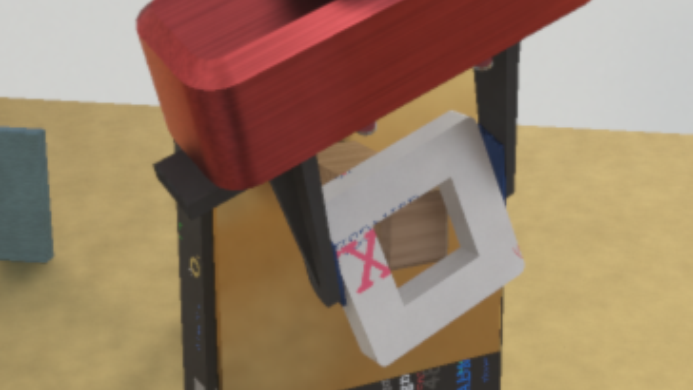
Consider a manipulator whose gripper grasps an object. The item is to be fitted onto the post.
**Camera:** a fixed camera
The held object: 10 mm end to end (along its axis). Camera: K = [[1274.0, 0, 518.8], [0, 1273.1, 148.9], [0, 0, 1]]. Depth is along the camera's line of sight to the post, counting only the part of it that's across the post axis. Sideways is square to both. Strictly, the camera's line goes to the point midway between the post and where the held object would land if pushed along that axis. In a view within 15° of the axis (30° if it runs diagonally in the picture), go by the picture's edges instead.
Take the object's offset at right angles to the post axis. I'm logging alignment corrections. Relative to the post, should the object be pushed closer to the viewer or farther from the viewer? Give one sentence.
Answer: It should be pushed farther from the viewer.
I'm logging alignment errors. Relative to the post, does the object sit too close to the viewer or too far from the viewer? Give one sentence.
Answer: It sits too close to the viewer.
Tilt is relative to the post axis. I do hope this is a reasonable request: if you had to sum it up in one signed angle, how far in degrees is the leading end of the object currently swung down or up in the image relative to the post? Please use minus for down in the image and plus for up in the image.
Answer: -2°
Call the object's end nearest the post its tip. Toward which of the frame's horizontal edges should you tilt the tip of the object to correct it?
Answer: Toward the top edge
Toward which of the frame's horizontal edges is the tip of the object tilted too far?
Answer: Toward the bottom edge
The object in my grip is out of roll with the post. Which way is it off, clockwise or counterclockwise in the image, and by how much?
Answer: Counterclockwise, by 21°.
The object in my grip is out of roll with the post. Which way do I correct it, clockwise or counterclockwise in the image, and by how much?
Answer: Clockwise, by 21°.
